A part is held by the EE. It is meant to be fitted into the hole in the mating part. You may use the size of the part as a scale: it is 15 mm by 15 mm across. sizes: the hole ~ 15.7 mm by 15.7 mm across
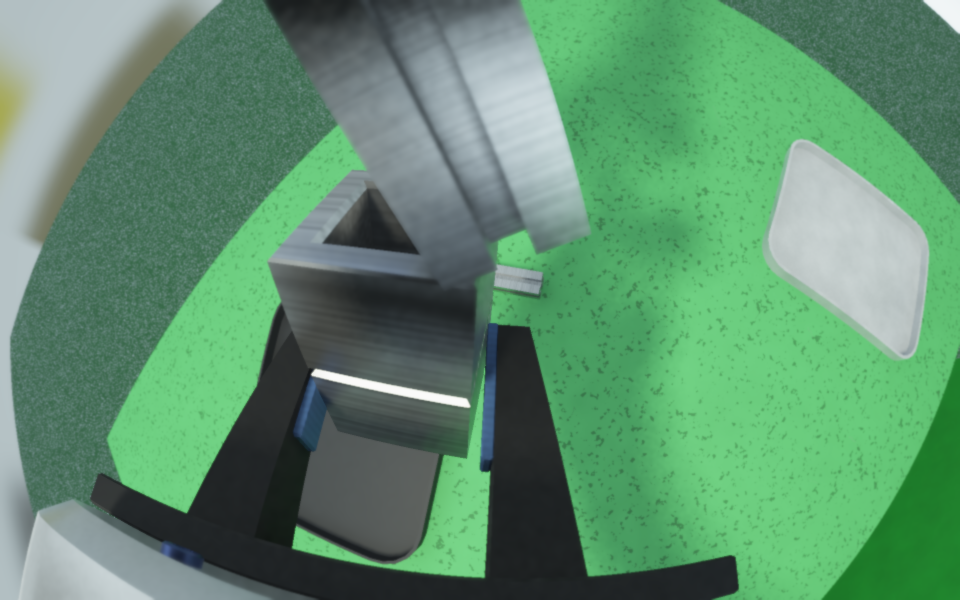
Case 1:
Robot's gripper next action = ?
Swing the part's back end 24 deg to the right and 3 deg away from the viewer, pivoting on its tip. Turn it 17 deg clockwise, as seen from its back end. Move the part 12 mm to the left and 9 mm away from the viewer. Then guide it straight in.
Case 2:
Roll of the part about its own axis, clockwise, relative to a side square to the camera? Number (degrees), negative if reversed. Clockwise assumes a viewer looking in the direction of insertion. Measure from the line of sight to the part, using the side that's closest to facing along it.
2
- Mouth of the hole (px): [397, 212]
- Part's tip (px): [502, 219]
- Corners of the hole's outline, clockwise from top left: [366, 183], [466, 191], [440, 253], [319, 238]
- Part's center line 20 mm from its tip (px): [423, 46]
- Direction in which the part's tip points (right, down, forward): [0.36, 0.63, 0.69]
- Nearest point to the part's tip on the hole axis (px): [395, 182]
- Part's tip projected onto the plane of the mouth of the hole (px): [498, 252]
